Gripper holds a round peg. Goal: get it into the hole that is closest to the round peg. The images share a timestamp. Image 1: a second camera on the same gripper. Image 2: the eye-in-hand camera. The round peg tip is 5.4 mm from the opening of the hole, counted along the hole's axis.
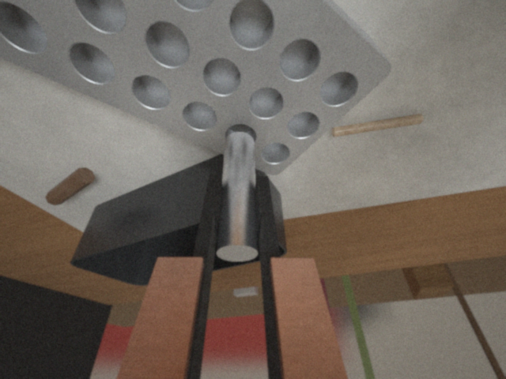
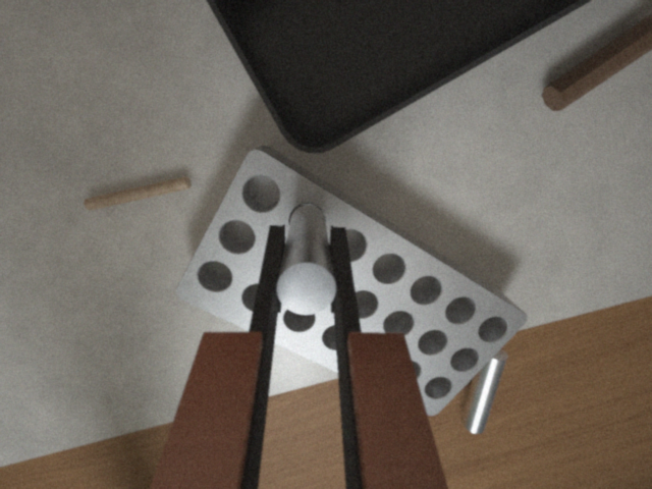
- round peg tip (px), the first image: (239, 143)
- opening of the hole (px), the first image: (240, 137)
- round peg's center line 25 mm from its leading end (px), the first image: (239, 170)
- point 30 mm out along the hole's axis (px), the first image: (240, 168)
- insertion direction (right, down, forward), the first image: [-0.02, -0.79, 0.61]
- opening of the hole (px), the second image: (307, 221)
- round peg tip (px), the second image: (308, 222)
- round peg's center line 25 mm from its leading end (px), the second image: (307, 236)
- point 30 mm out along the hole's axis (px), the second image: (306, 237)
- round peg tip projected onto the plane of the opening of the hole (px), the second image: (308, 219)
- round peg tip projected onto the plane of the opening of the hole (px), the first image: (239, 138)
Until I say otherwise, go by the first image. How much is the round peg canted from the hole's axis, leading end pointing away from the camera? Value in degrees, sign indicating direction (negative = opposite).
0
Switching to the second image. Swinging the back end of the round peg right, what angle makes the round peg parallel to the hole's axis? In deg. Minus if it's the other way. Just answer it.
0
